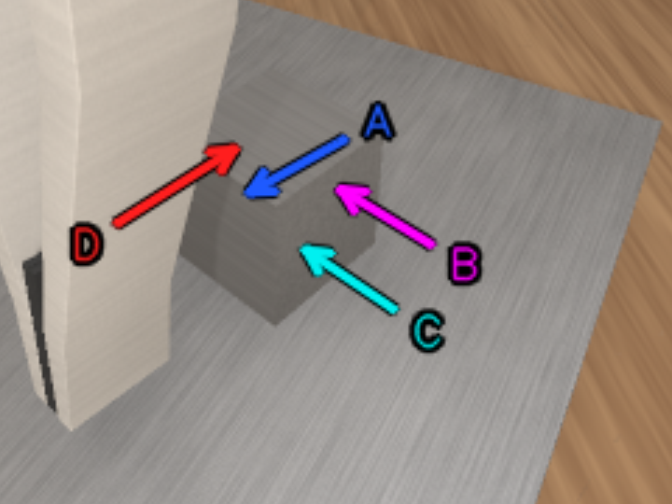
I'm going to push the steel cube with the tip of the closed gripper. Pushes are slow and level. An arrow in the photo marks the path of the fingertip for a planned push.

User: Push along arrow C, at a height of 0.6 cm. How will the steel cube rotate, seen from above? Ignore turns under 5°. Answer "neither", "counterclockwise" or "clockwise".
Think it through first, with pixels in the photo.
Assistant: The push goes from (393, 309) to (306, 250).
In the photo, it goes mostly left.
The center of mass is at (273, 190). Projected to the push's height, it's at (273, 225).
The push's line passes through the center of mass.
Pushing left, through the center of mass, slides it with almost no turn.
Answer: neither
